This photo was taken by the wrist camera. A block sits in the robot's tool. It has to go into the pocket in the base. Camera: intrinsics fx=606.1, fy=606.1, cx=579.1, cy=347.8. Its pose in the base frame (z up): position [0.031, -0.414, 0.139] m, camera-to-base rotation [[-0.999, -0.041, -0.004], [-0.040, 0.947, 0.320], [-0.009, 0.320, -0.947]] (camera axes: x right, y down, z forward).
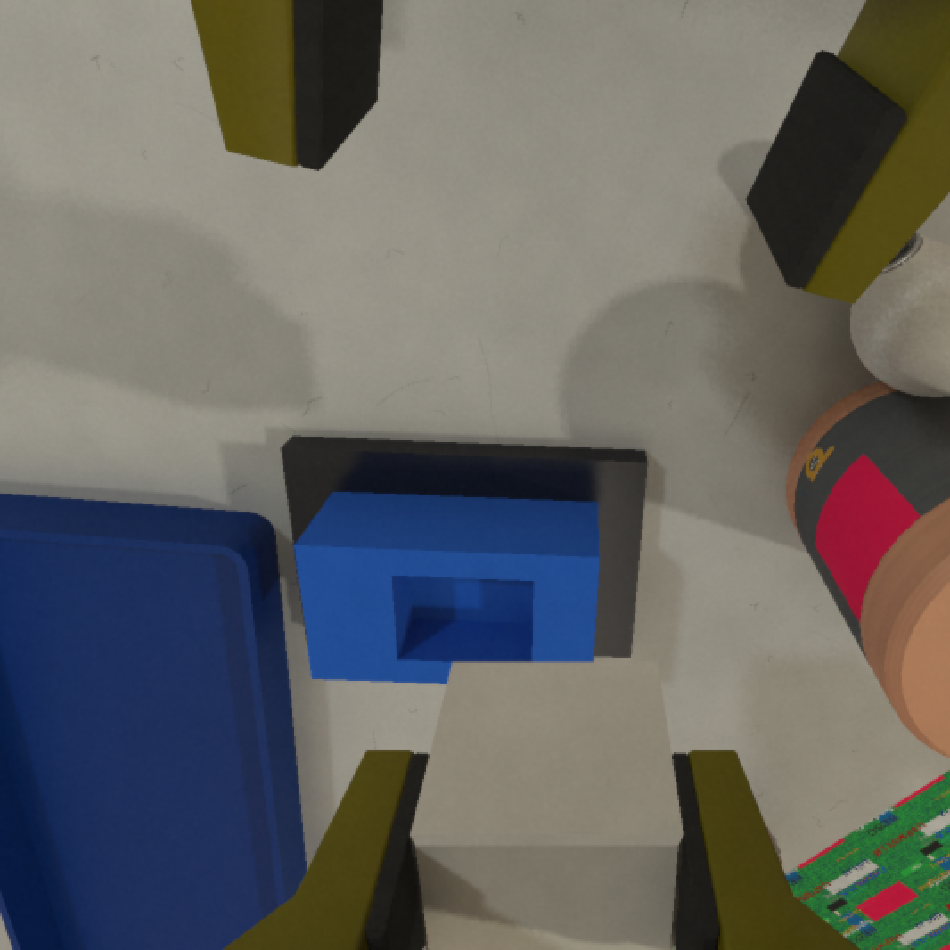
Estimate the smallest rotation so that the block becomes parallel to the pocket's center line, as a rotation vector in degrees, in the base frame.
[0, 1, 0]

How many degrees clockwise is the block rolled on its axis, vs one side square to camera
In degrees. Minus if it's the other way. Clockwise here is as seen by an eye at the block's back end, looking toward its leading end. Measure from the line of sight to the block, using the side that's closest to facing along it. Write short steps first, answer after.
Across its leading end, its midline runs from (462, 715) to (649, 715)
Square to the camera, that would run from (462, 712) to (649, 718)
So it's rolled about 2° anticlockwise
Final answer: -2

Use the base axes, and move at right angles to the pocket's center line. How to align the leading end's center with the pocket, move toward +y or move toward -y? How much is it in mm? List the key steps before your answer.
Move to the right ≈ -19.2 mm, along [-0.99, 0.13, 0.00]
Move away from the viewer ≈ 26.8 mm, along [0.13, 0.99, 0.00]
y: -19.2 × 0.13 + 26.8 × 0.99 = 24.0 mm
Final answer: 24.0 mm +y

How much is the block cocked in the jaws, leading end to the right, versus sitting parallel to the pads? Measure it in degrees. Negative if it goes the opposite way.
0

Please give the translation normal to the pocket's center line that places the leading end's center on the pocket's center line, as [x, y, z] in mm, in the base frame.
[22.5, 24.1, 0.0]

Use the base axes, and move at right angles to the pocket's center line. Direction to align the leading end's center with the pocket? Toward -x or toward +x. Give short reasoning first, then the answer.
Move to the right ≈ -19.2 mm, along [-0.99, 0.13, 0.00]
Move away from the viewer ≈ 26.8 mm, along [0.13, 0.99, 0.00]
x: -19.2 × -0.99 + 26.8 × 0.13 = 22.5 mm
Final answer: +x

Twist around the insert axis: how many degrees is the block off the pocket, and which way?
2°, counterclockwise

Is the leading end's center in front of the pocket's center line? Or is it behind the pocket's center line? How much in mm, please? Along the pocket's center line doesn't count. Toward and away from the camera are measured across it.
26.8 mm in front

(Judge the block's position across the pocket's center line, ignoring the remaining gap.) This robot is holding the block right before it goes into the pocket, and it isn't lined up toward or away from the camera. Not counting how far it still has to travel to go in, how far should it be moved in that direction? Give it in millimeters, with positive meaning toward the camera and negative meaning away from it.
-26.8 mm
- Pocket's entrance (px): (463, 621)
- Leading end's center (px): (556, 715)
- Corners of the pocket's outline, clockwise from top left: (391, 575), (533, 581), (532, 665), (397, 659)
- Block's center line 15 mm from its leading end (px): (551, 822)
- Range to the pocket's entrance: 15.4 cm
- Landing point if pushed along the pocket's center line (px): (565, 536)
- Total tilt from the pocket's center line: 1°
